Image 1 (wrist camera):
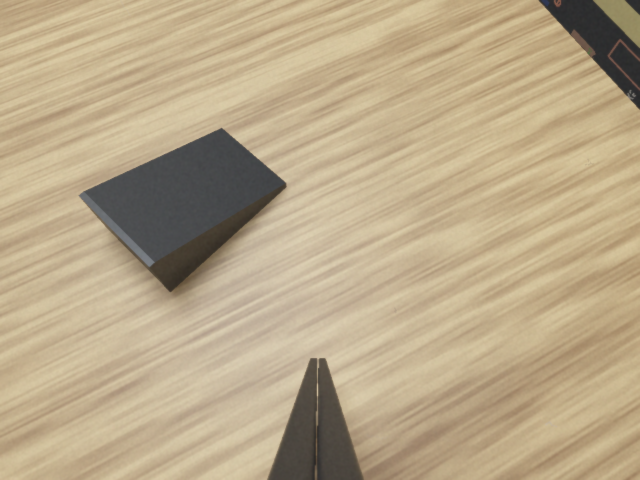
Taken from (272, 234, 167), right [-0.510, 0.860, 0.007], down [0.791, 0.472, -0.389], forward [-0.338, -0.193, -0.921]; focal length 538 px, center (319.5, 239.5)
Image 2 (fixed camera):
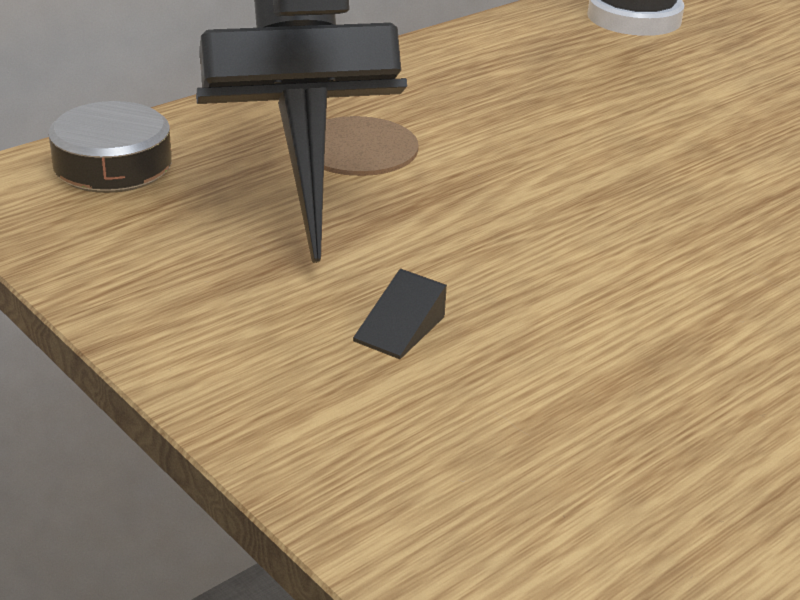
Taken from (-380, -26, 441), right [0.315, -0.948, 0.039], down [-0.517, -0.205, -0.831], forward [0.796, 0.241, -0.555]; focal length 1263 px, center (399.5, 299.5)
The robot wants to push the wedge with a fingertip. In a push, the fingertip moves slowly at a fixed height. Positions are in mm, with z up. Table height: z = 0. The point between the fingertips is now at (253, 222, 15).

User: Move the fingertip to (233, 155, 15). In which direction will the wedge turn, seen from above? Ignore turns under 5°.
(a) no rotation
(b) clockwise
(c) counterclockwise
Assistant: b

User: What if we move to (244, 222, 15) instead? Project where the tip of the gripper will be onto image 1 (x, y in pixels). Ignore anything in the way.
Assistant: (334, 350)

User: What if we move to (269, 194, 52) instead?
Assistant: (165, 348)
